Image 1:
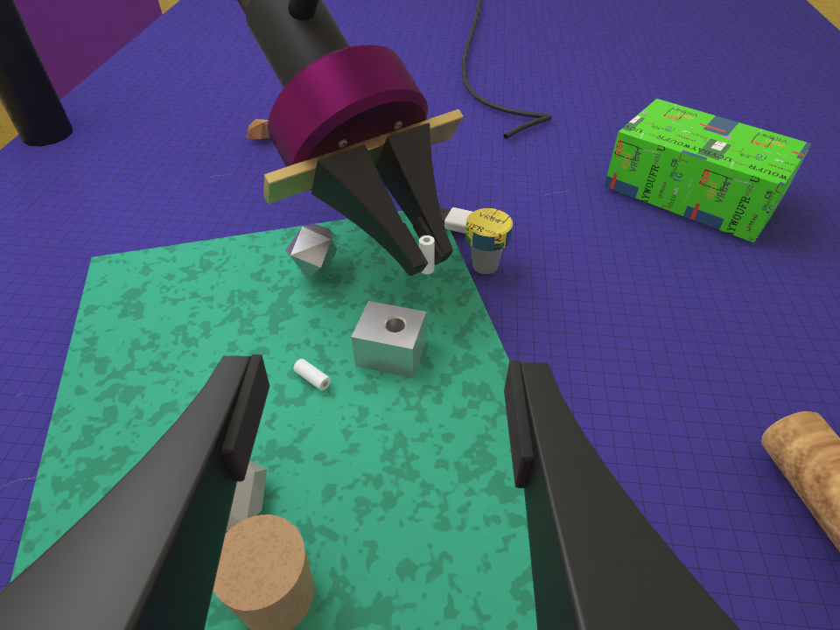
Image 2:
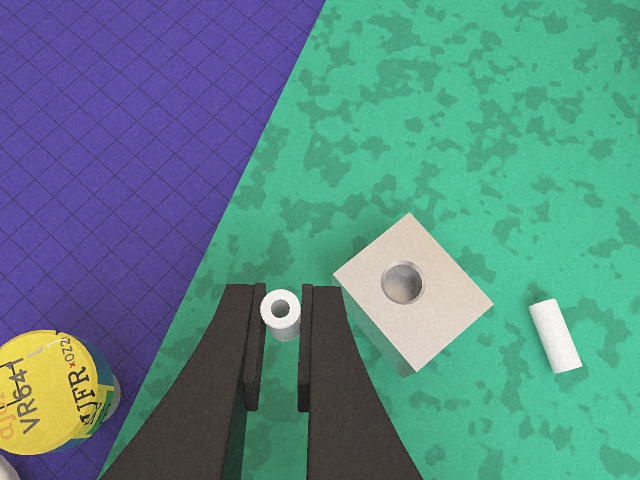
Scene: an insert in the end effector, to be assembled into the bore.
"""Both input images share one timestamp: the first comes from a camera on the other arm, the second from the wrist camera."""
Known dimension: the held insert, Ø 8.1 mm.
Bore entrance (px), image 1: (395,324)
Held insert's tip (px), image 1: (426,269)
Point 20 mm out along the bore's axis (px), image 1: (393,296)
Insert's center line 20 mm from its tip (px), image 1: (426,240)
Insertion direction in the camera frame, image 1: [0.01, 0.70, 0.72]
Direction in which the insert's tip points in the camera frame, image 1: [0.01, 0.70, 0.72]
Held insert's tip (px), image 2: (285,324)
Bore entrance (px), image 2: (403,282)
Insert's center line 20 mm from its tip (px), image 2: (280,308)
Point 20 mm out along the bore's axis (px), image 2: (415,262)
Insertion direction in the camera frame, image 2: [0.00, 0.30, 0.96]
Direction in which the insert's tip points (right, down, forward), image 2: [0.00, 0.30, 0.96]
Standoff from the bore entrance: 13.4 mm
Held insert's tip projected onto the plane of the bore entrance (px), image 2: (288,332)
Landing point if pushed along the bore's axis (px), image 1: (426,287)
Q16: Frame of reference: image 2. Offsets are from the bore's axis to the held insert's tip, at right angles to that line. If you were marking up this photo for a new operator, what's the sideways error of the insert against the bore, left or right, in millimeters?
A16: Left, 30.4 mm
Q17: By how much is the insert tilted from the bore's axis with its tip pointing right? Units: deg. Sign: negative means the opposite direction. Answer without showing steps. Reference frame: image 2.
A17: 0.0
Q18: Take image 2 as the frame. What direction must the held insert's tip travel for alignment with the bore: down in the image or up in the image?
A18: Up
